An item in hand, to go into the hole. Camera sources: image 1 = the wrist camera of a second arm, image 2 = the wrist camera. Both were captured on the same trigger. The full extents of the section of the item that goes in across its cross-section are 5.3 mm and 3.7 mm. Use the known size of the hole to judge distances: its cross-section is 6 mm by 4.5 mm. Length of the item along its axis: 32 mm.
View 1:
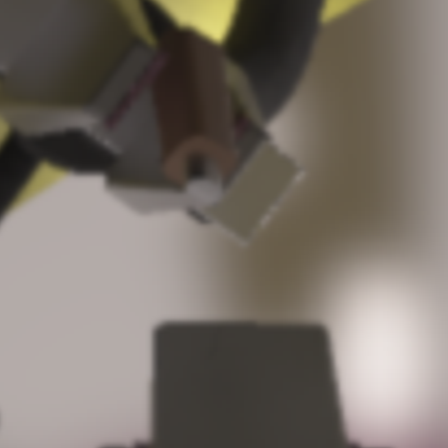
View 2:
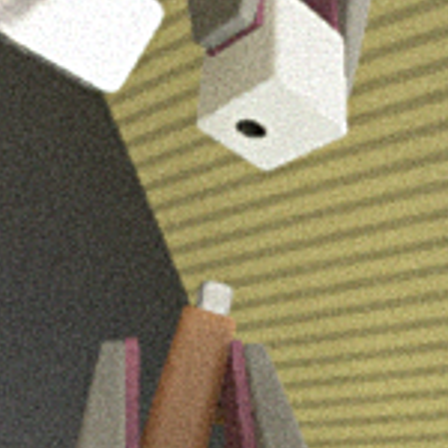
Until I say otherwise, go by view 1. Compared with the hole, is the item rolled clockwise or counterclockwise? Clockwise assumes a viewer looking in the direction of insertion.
Counterclockwise
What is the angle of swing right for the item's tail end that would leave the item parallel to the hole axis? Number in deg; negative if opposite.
3
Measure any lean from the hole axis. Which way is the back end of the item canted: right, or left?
It's canted left.
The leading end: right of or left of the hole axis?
Left
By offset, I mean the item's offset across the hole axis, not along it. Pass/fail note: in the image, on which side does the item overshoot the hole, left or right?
Left
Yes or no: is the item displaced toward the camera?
Yes
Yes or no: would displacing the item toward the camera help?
No
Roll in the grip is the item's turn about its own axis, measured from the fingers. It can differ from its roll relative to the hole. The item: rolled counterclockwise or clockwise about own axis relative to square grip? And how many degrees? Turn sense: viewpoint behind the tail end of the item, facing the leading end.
Unclear from this view: somewhere between 12° clockwise and 16° counterclockwise. I'd look again from closer, or from another side.
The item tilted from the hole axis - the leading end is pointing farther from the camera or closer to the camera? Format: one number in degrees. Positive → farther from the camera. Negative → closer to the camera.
9
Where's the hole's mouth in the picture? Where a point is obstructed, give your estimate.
(221, 370)
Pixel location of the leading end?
(204, 192)
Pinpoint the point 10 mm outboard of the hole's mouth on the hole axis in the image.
(218, 313)
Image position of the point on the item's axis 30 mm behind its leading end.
(185, 61)
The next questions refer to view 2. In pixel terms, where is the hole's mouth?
(251, 129)
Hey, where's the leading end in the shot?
(217, 287)
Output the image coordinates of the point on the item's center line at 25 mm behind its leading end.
(174, 439)
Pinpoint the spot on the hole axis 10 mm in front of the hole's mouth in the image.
(248, 176)
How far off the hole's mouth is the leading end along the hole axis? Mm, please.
30.2 mm
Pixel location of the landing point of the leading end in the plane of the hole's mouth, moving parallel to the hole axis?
(231, 134)
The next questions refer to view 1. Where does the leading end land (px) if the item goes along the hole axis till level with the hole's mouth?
(211, 344)
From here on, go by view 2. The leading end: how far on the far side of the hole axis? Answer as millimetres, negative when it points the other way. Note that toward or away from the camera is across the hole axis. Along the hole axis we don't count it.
1.9
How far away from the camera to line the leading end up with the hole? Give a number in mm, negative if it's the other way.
-1.9
